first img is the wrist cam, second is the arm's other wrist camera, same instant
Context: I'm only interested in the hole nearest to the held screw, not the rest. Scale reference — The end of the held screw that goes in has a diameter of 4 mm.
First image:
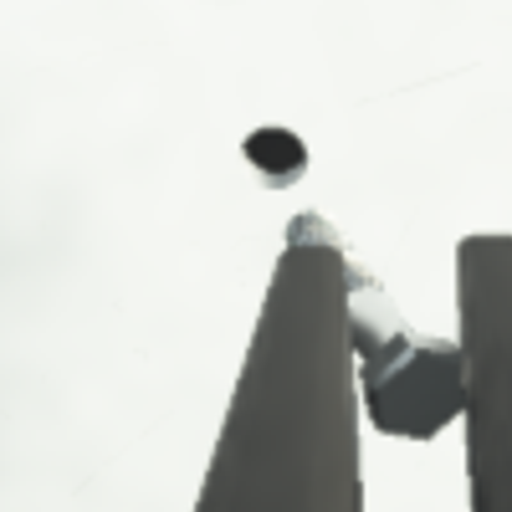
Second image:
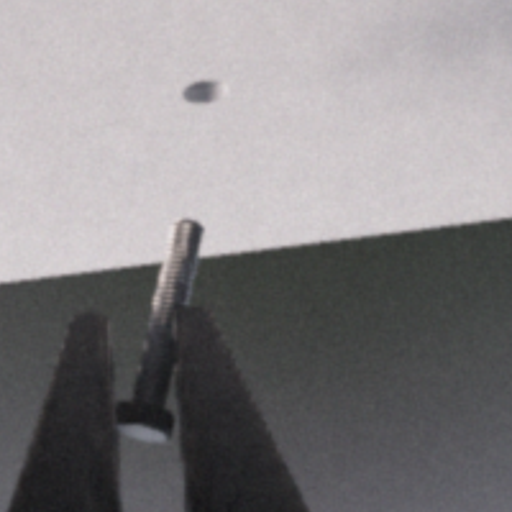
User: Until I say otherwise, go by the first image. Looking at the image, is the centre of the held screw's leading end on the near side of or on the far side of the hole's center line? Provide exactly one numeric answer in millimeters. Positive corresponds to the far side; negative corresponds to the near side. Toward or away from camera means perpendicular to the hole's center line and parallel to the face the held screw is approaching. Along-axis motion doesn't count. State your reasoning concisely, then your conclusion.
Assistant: The first image: tip at (309, 230), hole at (273, 157)
The second image: tip at (189, 224), hole at (204, 92)
Let g be the gap along the axis, d the offset away from the first image's camera, and s the offset to the right in the first image
s ≈ 3.3 mm
In the first image it looks 4.9 mm out along the axis: 0.41 g + 0.91 d - 0.02 s = 4.9
In the second image it looks 14.7 mm out along the axis: 0.87 g - 0.47 d - 0.13 s = 14.7
Solving: g = 16.4 mm, d = -1.9 mm
Final answer: -1.9

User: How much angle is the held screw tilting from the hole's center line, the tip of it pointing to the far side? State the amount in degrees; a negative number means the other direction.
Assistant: 3

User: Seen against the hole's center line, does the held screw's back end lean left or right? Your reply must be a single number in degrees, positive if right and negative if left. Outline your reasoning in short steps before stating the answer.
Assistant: Tip at (309, 230)
20 mm back along its center line: (394, 355)
If it were straight, that would be at (298, 366)
The difference has a component of 94.4 px right
At about 15.58 px/mm, that's 94.4 / 15.58 = 6.1 mm
Its back end leans asin(6.1 / 20) = 18° that way, so its tip points left
Final answer: 18

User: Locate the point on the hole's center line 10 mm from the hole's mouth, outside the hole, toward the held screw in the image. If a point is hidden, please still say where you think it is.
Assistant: (266, 212)

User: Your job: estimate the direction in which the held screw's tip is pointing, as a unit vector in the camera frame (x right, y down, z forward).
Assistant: [-0.28, -0.45, 0.85]

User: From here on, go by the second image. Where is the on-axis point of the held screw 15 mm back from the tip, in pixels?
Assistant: (161, 343)

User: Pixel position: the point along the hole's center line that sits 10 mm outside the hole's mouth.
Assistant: (214, 167)

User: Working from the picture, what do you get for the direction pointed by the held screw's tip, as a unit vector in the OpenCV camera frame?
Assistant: [0.23, -0.93, 0.28]

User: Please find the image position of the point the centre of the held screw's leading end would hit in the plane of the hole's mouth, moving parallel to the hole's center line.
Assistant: (175, 100)

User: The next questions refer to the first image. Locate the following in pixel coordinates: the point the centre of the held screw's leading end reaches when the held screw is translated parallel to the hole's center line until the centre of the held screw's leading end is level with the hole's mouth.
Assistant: (317, 139)
